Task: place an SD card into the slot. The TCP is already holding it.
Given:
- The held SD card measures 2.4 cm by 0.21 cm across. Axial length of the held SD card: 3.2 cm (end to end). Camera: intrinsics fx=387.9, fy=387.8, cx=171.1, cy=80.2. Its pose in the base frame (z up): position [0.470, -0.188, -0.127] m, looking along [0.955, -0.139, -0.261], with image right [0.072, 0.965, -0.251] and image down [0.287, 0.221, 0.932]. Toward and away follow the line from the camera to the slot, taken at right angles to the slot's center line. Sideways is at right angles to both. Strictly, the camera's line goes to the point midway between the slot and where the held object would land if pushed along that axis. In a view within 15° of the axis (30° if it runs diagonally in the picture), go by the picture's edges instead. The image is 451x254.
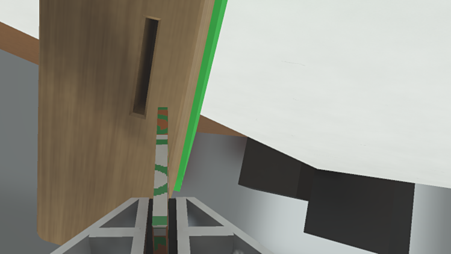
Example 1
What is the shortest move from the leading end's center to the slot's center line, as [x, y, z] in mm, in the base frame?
[-9.7, -8.9, -10.7]
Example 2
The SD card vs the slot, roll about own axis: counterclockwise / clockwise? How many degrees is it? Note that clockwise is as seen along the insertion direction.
Counterclockwise, 10°
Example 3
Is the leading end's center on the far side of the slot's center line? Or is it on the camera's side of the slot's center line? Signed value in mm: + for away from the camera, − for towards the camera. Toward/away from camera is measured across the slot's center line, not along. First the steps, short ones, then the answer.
Leading end at [163, 152], slot at [144, 70]
Gap along the axis ≈ 9.5 mm
Pushed straight in, it lands at [172, 130]
Its miss has a component of 41.0 px away from the camera
Scale that way ≈ 3.58 px/mm
Offset = 41.0 / 3.58 = 11.5 mm
Answer: 11.5
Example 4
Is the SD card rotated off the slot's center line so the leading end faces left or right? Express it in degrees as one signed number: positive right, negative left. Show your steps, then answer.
Leading end at [163, 152]
20 mm back along its center line: [162, 221]
If it were straight, that would be at [139, 215]
The difference has a component of 22.9 px right
At about 5.55 px/mm, that's 22.9 / 5.55 = 4.1 mm
Its tail end leans asin(4.1 / 20) = 12° that way, so its leading end points left
Answer: -12
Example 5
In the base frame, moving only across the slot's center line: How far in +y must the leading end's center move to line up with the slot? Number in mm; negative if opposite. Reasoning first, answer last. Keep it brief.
Move right ≈ -12.5 mm, along [0.20, 0.96, 0.19]
Move away from the camera ≈ -11.5 mm, along [0.63, -0.28, 0.73]
y: -12.5 × 0.96 + -11.5 × -0.28 = -8.8 mm
Answer: -8.8
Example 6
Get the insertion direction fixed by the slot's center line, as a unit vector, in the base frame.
[0.75, -0.02, -0.66]
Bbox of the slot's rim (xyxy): [131, 18, 157, 116]
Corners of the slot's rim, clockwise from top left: [144, 18], [157, 21], [143, 116], [131, 113]
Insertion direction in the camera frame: [0.20, -0.41, 0.89]
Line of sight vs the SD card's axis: 38°
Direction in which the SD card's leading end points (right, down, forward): [-0.01, -0.46, 0.89]
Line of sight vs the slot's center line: 28°
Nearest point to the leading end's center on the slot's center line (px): [132, 87]
